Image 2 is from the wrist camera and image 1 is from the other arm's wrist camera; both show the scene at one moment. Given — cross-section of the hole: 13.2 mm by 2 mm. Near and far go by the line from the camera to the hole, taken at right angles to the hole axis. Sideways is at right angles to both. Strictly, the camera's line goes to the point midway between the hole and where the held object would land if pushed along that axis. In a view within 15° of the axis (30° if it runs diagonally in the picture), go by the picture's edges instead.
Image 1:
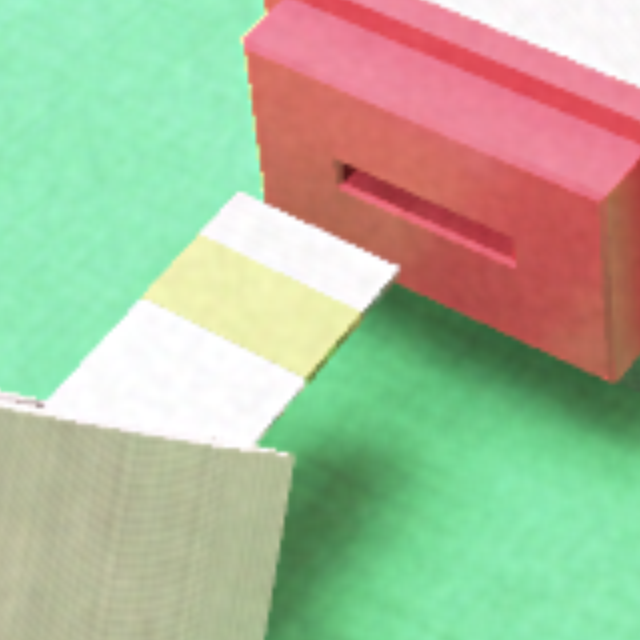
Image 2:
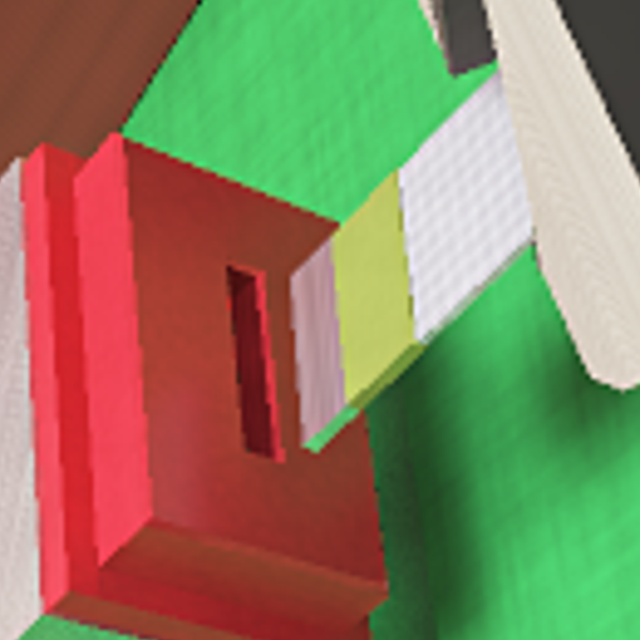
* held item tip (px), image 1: (318, 233)
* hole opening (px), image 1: (423, 212)
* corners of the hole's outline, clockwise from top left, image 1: (337, 163), (510, 240), (512, 263), (340, 186)
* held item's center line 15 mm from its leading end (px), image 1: (172, 399)
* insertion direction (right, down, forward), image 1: [0.55, -0.50, 0.67]
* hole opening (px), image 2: (253, 358)
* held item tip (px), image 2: (303, 363)
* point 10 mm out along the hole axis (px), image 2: (352, 259)
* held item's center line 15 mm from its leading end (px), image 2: (470, 198)
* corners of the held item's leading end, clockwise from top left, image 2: (290, 278), (302, 284), (316, 451), (303, 446)
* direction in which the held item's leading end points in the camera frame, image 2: [-0.63, 0.46, 0.62]
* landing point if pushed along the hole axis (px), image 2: (250, 414)
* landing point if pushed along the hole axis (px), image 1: (369, 181)
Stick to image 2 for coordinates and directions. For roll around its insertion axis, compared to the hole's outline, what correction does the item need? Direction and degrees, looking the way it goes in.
Counterclockwise 3°
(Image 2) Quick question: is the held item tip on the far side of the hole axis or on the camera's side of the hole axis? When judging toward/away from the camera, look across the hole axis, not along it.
camera's side
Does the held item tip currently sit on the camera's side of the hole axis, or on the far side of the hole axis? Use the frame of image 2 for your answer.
camera's side
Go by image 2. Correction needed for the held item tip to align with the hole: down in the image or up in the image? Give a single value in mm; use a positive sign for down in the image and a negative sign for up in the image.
-2
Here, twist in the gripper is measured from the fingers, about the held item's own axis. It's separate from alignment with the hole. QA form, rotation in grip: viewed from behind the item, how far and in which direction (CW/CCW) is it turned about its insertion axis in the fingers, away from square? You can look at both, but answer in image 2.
23° CW
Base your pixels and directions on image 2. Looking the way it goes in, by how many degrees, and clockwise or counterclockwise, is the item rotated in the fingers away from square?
It's rotated 23° clockwise away from square.
